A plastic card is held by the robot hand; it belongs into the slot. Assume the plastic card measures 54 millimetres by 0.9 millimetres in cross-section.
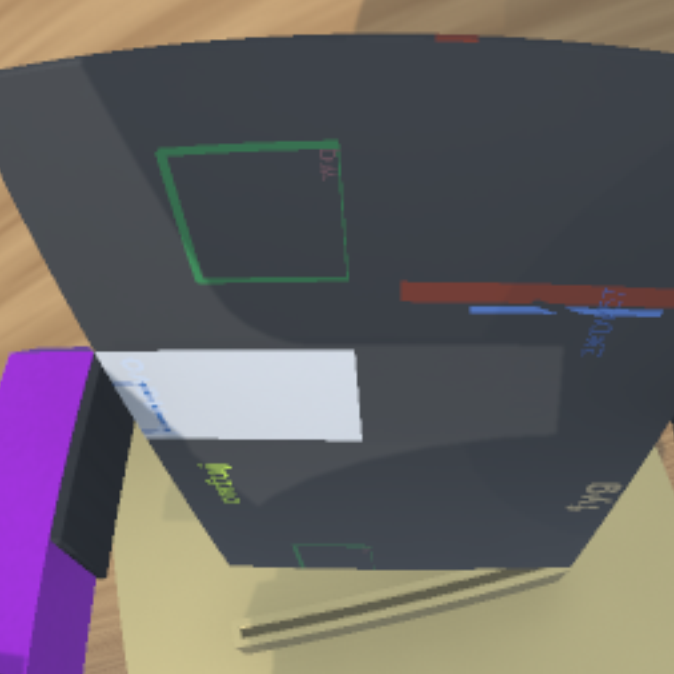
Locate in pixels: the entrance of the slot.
x=403, y=599

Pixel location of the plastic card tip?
x=400, y=567

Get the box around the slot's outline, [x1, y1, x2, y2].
[245, 556, 554, 636]

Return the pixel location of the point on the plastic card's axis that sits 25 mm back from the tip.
x=401, y=504

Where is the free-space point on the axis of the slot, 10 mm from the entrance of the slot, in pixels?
x=404, y=585

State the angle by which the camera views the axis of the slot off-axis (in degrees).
12

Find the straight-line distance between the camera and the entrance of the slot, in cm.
11.7 cm

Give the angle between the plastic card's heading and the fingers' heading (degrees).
91

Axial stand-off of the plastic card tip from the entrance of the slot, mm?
Unclear from nearly end-on: probably 3 to 16 mm. A side view would settle it.

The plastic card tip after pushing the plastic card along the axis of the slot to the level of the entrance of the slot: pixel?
x=399, y=579

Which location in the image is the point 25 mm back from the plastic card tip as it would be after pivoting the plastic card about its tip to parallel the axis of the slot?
x=405, y=516

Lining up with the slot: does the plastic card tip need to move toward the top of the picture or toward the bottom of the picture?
Down

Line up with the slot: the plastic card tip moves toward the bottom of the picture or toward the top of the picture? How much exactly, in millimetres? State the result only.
3.3 mm down

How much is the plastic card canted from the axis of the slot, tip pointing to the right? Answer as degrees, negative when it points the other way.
1

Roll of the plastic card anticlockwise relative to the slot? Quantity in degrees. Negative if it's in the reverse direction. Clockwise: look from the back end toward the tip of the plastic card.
-14

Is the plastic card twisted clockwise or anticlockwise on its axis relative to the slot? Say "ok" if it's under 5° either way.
Clockwise

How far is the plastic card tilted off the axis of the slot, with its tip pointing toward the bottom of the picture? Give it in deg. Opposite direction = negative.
4

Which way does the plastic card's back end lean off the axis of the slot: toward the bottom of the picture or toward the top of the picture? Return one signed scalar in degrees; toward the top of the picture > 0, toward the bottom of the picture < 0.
4
